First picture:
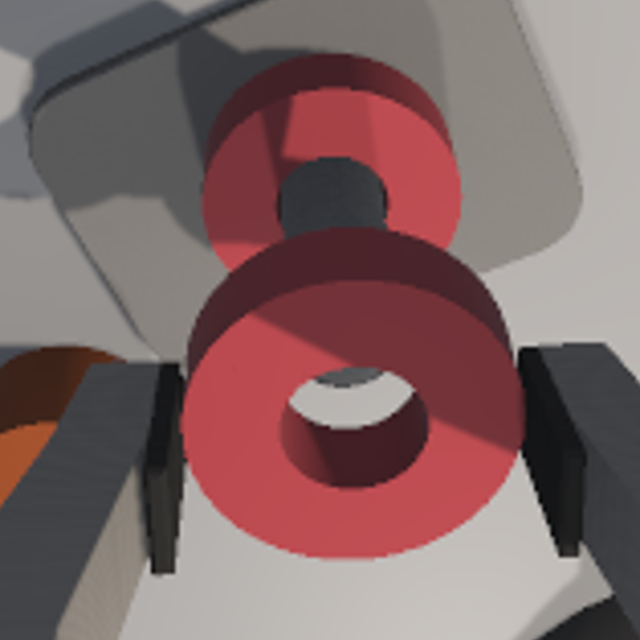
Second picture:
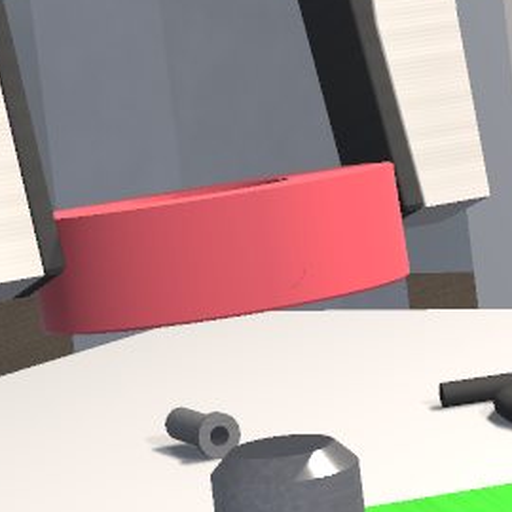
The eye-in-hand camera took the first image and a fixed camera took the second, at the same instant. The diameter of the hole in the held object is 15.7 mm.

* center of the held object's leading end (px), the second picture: (226, 302)
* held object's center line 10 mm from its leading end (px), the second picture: (210, 199)
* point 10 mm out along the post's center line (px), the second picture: (268, 340)
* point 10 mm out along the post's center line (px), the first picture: (350, 406)
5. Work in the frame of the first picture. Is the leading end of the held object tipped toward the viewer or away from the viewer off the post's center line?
away
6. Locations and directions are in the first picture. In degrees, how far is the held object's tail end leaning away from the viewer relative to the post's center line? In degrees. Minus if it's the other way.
-4
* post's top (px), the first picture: (345, 352)
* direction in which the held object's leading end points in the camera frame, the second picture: [0.15, 0.99, -0.03]
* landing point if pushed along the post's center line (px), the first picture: (342, 299)
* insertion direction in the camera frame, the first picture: [0.00, -0.62, 0.79]
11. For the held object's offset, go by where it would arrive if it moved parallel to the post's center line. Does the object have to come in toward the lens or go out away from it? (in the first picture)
out
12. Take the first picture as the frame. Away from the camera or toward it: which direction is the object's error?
Toward the camera.
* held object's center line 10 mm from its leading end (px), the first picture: (354, 424)
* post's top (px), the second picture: (281, 446)
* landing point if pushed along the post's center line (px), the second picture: (242, 436)
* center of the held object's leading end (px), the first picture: (348, 369)
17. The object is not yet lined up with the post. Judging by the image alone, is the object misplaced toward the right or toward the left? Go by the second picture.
Toward the left
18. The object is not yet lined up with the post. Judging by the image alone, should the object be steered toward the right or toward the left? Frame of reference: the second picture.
Toward the right
